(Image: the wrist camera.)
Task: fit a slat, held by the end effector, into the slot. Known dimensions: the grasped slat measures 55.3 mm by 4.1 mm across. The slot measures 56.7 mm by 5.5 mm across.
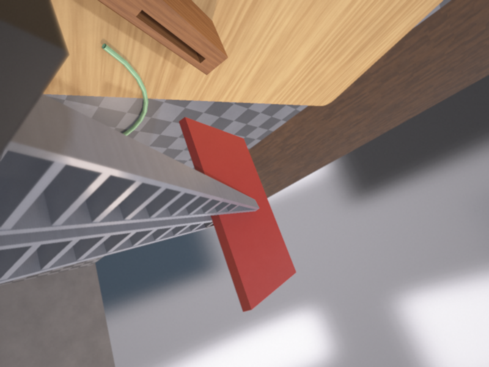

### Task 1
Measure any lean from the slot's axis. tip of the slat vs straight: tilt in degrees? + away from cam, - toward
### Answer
-4°
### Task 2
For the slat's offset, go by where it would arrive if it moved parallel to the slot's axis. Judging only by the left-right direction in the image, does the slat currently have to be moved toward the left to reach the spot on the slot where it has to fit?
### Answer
Yes
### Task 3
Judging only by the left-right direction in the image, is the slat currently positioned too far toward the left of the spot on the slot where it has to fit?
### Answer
No
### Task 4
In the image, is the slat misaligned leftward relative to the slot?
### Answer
No
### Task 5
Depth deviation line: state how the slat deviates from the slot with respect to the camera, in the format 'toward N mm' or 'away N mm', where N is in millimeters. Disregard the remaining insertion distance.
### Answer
toward 6 mm
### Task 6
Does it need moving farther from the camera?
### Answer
Yes.
